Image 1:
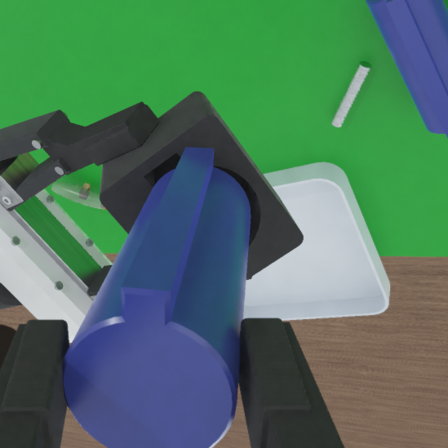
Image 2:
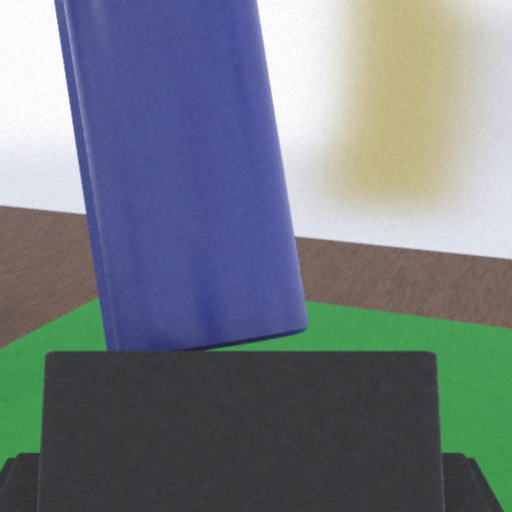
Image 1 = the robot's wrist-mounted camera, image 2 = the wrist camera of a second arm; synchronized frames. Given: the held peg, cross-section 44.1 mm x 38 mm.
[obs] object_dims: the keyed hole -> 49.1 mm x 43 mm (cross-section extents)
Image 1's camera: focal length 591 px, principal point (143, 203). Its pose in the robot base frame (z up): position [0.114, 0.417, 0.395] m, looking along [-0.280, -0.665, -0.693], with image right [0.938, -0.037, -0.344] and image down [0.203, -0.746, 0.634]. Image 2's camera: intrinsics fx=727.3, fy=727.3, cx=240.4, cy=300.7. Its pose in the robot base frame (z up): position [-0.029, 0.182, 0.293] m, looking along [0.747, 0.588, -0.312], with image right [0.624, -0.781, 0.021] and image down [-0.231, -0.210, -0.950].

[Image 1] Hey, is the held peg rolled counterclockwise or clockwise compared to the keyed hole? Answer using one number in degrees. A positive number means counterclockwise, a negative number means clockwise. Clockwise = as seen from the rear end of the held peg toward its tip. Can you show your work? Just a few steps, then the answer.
Across its tip, its midline runs from (150, 209) to (247, 216)
Matched to the keyed hole, that would run from (159, 236) to (239, 187)
So it's rolled about 37° clockwise
Answer: -37
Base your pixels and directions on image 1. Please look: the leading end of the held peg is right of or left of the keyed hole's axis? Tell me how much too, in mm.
Left, 1.3 mm
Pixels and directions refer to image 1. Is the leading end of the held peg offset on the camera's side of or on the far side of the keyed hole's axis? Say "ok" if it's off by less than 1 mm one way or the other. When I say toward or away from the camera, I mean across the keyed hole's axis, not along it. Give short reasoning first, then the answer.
Image 1: tip at (198, 212), keyed hole at (203, 219)
Image 2: tip at (214, 345), keyed hole at (240, 366)
Let g be the gap along the axis, d the offset away from image 1's camera, and s the offset to the right in image 1
s ≈ -1.3 mm
In image 1 it looks -2.8 mm out along the axis: 0.44 g + 0.9 d + 0.01 s = -2.8
In image 2 it looks 4.2 mm out along the axis: 1.0 g + 0.03 d - 0.09 s = 4.2
Solving: g = 4.2 mm, d = -5.2 mm
Answer: Camera's side
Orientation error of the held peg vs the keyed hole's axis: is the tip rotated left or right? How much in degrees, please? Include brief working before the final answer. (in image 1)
Tip at (198, 212)
50 mm back along its center line: (179, 278)
If it were straight, that would be at (218, 283)
The difference has a component of 36.1 px left
At about 3.46 px/mm, that's 36.1 / 3.46 = 10.4 mm
Its rear end leans asin(10.4 / 50) = 12° that way, so its tip points right
Answer: Right, 12°
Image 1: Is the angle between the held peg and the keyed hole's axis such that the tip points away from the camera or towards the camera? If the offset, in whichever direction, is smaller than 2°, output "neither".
Away
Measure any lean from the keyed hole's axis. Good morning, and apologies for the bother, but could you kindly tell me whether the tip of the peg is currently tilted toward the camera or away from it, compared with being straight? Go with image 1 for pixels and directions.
Away
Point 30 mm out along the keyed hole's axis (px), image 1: (215, 257)
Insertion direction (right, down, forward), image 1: [-0.03, -0.39, 0.92]
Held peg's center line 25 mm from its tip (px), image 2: (195, 221)
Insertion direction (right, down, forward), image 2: [0.00, 0.98, -0.19]
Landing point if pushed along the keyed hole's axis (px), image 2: (214, 366)
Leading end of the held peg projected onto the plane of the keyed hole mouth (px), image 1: (196, 208)
